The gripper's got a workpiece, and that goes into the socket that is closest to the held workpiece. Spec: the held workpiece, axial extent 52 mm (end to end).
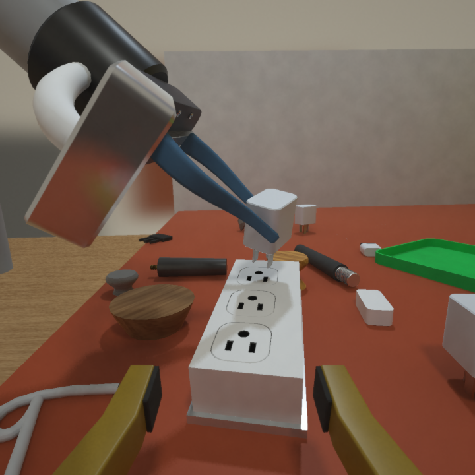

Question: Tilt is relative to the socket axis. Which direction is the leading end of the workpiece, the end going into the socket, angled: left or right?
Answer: left

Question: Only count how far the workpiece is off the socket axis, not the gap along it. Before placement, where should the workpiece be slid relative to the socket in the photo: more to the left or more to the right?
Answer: It should be slid more to the left.

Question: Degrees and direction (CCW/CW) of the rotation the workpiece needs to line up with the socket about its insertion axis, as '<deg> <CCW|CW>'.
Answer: 23 CCW

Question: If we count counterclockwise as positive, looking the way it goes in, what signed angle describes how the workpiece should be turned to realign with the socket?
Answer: 23°

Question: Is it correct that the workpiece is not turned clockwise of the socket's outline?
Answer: No

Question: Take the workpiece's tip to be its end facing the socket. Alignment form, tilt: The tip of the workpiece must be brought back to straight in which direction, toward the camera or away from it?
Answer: The tip must be brought back 9° toward the camera.

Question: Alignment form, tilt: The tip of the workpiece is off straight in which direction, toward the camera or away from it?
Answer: The tip is off straight by 9° away from the camera.

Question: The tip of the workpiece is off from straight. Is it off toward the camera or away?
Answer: away
